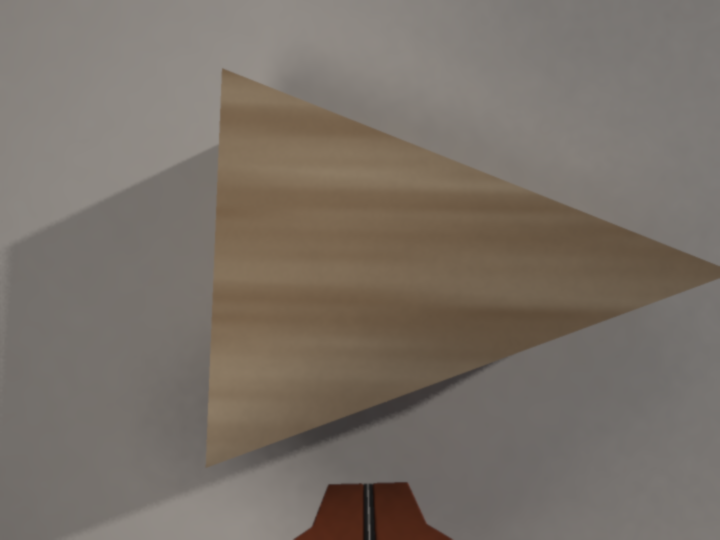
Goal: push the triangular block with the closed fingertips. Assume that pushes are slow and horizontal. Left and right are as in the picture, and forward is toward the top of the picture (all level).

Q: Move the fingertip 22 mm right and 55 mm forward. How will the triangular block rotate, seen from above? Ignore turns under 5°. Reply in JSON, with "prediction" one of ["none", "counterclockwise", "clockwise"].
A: {"prediction": "counterclockwise"}

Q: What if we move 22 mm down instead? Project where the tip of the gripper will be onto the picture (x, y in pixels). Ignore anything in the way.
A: (368, 492)

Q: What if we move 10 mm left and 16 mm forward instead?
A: (311, 439)

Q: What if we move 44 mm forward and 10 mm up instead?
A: (369, 272)

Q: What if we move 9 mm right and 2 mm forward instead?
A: (421, 521)
